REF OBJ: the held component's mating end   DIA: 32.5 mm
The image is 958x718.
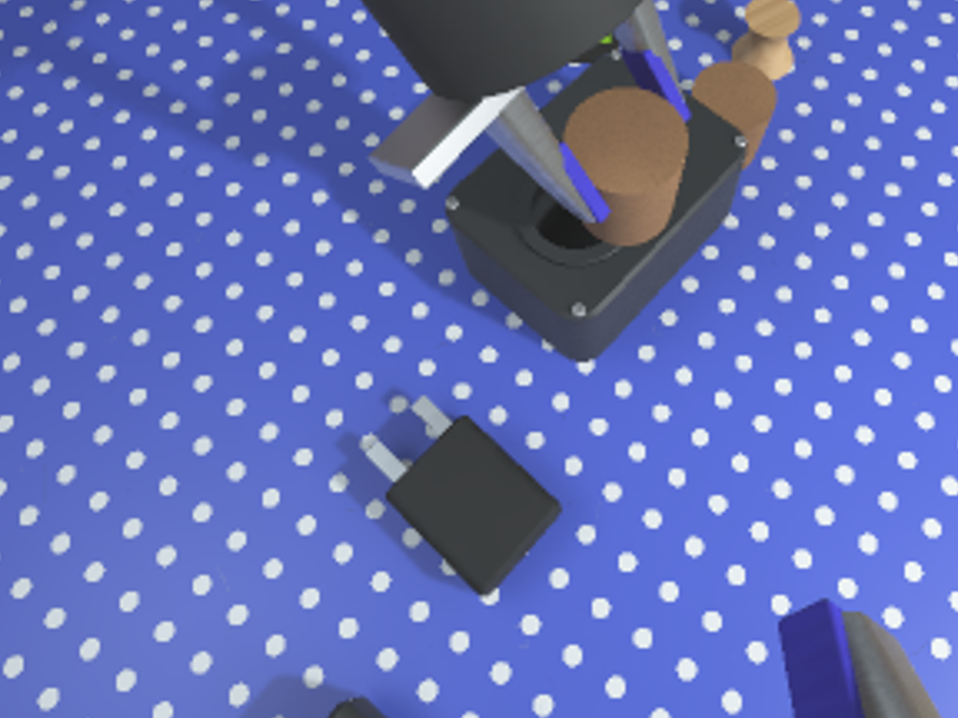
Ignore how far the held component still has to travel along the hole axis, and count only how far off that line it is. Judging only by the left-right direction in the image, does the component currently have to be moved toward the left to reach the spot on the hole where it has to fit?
Yes
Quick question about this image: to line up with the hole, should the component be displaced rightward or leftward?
It should be displaced leftward.
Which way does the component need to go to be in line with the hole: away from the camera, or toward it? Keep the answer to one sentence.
It needs to go away from the camera.
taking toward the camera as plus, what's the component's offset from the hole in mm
+13 mm
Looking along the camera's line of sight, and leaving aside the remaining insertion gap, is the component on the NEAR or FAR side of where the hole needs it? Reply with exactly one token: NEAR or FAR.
NEAR
